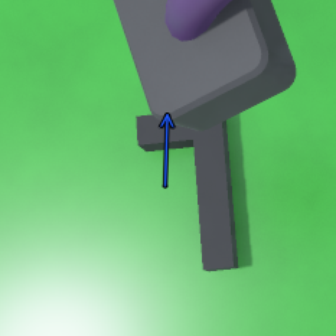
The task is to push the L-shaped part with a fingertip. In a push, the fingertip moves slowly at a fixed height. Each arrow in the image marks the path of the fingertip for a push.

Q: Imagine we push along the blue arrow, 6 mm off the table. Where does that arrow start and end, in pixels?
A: From (165, 186) to (167, 114)

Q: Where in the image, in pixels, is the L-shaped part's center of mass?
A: (202, 174)

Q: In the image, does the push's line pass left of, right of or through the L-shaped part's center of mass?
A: Left of it

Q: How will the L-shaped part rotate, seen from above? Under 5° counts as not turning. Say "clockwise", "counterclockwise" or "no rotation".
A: clockwise
